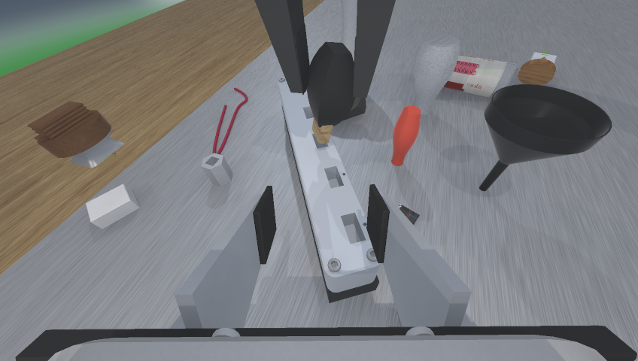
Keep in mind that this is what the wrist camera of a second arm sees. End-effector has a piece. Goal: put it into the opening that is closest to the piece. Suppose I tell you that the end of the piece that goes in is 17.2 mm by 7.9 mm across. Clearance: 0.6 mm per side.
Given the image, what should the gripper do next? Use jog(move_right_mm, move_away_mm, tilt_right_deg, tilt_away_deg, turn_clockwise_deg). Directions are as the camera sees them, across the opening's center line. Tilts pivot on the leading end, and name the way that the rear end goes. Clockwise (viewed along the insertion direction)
jog(-0.3, 6.0, -13, 0, 4)
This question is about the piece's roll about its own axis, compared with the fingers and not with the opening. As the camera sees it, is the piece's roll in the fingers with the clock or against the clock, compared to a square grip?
against the clock
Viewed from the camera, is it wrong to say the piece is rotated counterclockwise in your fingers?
No
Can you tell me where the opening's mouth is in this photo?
(319, 140)
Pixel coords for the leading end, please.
(320, 136)
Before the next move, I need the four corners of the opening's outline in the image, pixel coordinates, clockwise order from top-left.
(311, 134), (322, 131), (328, 146), (317, 148)
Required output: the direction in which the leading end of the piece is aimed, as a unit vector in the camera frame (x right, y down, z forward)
[-0.16, 0.63, 0.76]
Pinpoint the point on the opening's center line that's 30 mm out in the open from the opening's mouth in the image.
(317, 106)
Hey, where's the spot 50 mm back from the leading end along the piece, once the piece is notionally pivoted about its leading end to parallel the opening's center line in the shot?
(314, 68)
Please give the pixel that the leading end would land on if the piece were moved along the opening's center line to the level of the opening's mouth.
(320, 145)
